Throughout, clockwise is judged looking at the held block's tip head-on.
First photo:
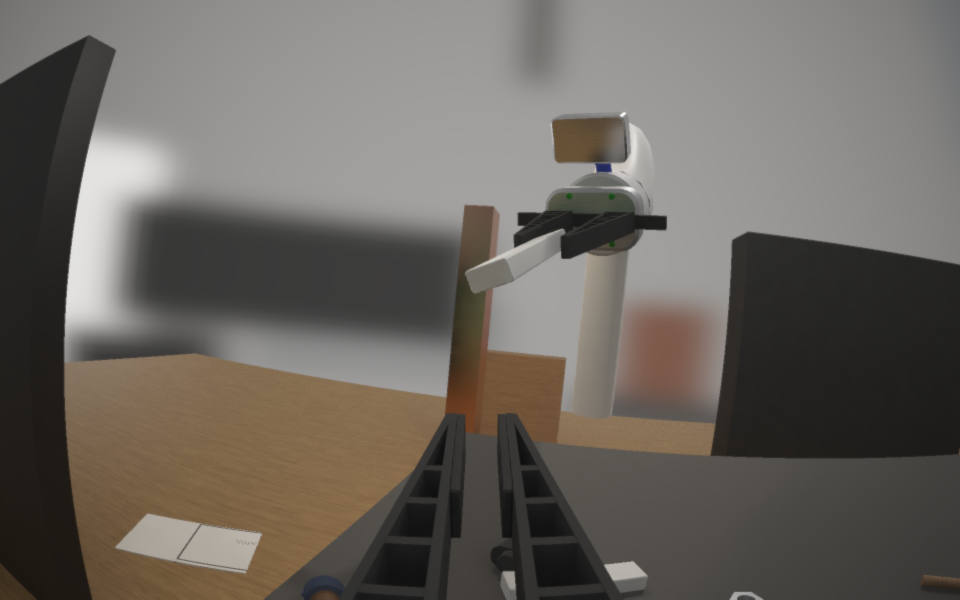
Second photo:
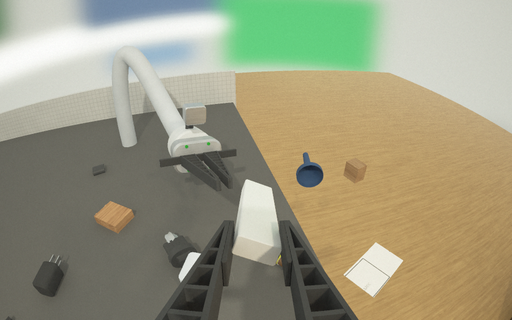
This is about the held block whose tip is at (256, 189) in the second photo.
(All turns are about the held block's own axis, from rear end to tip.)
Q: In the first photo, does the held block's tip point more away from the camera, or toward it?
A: Toward
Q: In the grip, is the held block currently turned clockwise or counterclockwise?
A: Counterclockwise
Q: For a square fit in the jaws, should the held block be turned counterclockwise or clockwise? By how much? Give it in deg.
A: Clockwise, 20 degrees
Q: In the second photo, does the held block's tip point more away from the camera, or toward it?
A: Away
